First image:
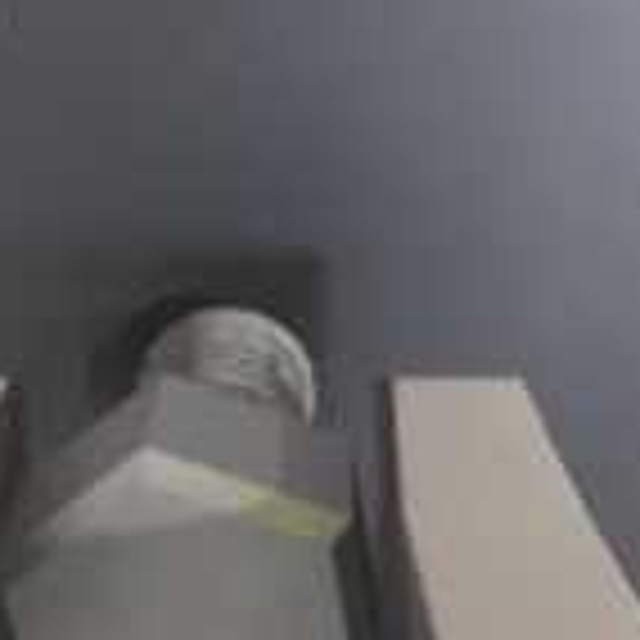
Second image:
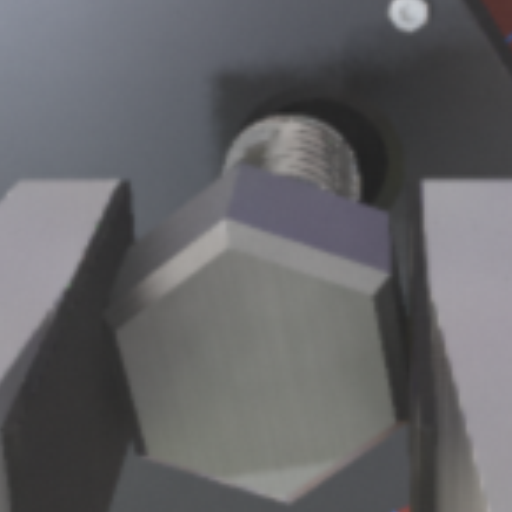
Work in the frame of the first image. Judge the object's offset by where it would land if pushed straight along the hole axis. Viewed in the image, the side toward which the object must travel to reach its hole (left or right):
Left

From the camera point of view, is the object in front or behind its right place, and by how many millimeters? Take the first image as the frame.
In front, 0.9 mm

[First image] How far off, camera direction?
0.9 mm too close to the camera.

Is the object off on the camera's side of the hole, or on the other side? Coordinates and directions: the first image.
the camera's side
